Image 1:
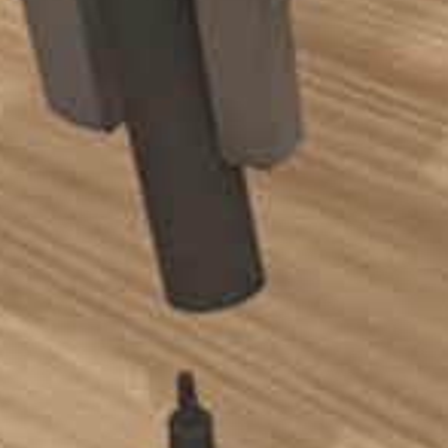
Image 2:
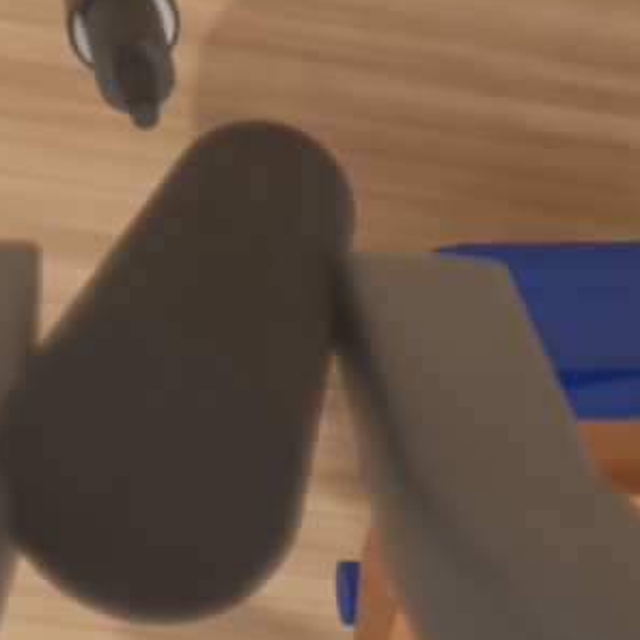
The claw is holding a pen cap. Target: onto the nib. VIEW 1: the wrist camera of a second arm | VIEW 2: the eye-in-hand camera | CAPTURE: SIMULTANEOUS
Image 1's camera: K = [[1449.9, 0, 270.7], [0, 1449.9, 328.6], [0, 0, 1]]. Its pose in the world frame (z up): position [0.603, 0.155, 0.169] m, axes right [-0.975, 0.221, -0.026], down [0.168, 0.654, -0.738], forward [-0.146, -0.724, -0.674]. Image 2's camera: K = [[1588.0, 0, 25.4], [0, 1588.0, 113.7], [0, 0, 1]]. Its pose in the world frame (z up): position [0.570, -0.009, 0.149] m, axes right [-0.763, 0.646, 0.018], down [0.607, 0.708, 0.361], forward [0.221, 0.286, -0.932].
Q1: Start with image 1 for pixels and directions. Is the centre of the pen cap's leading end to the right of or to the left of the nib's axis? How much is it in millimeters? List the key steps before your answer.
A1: Leading end at (216, 291), nib at (185, 375)
Gap along the axis ≈ 15.7 mm
Pushed straight on, it lands at (223, 389)
Its miss has a component of 36.4 px right
Scale that way ≈ 8.26 px/mm
Offset = 36.4 / 8.26 = 4.4 mm
So: Right, 4.4 mm
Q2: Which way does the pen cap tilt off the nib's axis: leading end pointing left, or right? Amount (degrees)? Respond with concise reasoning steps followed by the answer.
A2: Leading end at (216, 291)
30 mm back along its center line: (161, 33)
If it were straight, that would be at (200, 63)
The difference has a component of 36.6 px left
At about 9.83 px/mm, that's 36.6 / 9.83 = 3.7 mm
Its tail end leans asin(3.7 / 30) = 7° that way, so its leading end points right
So: Right, 7°
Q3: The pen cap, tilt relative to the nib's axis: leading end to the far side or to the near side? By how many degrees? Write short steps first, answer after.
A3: If it were straight, the pen cap would be seen about 49° from end-on
It's seen about 66° from end-on
Its tail end leans 66 - 49 = 17° to the far side, so its leading end points to the near side
So: Near side, 17°
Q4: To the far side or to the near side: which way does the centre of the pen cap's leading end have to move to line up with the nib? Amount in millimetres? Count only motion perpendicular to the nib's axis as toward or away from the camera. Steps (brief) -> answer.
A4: Image 1: leading end at (216, 291), nib at (185, 375)
Image 2: leading end at (257, 214), nib at (145, 117)
Let g be the gap along the axis, d the offset away from image 1's camera, and s the offset to the right in image 1
s ≈ 4.4 mm
In image 1 it looks 9.2 mm out along the axis: 0.72 g + 0.69 d - 0.01 s = 9.2
In image 2 it looks 7.2 mm out along the axis: 0.37 g - 0.88 d - 0.29 s = 7.2
Solving: g = 15.7 mm, d = -3.0 mm
So: Far side, 3.0 mm
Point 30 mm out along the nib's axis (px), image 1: (167, 176)
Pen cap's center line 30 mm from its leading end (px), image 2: (182, 384)
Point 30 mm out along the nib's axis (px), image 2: (197, 328)
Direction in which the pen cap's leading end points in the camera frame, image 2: [0.24, -0.18, 0.95]
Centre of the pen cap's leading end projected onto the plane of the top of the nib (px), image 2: (222, 118)
